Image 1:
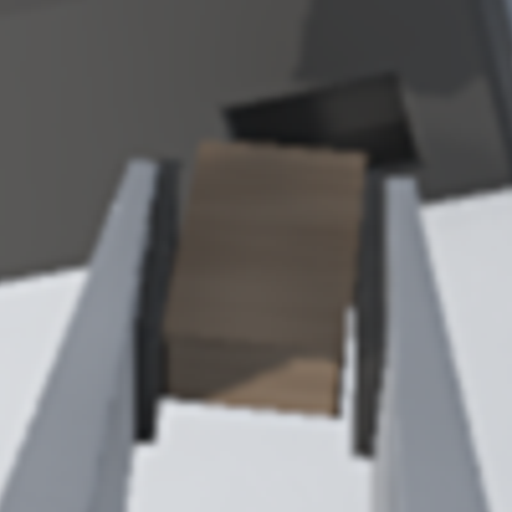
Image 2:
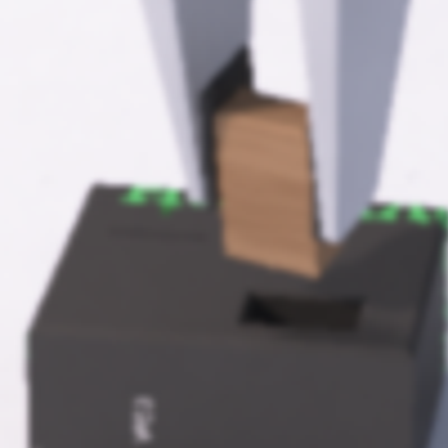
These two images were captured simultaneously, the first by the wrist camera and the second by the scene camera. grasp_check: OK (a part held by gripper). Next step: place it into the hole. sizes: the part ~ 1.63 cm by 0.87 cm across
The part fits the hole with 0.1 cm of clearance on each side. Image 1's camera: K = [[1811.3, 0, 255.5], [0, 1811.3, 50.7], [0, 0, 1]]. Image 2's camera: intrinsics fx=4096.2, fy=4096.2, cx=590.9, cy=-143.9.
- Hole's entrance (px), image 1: [323, 136]
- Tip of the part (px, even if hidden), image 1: [281, 176]
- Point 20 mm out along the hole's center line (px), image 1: [309, 242]
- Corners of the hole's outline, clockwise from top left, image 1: [225, 110], [396, 75], [421, 163], [253, 195]
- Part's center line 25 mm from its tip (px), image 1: [255, 357]
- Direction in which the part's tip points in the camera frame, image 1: [0.10, -0.59, 0.80]
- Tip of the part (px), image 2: [284, 254]
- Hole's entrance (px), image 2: [303, 310]
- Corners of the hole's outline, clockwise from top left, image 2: [251, 290], [364, 298], [355, 330], [241, 322]
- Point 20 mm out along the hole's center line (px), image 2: [304, 198]
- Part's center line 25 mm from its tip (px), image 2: [274, 124]
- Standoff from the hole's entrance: 0.0090 m
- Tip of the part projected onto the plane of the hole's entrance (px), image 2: [284, 304]
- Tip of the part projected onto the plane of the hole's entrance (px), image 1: [288, 131]
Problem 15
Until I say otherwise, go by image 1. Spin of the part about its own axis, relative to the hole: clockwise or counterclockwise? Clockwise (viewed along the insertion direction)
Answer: Clockwise
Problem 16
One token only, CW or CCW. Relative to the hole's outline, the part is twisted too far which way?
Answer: CW
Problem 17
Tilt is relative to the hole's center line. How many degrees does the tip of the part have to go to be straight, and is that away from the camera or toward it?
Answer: 9°, away from the camera
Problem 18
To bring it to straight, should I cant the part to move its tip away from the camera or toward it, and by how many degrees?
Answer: Tip away from the camera, 9°
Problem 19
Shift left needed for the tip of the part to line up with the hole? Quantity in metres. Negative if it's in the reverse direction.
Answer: -0.0037
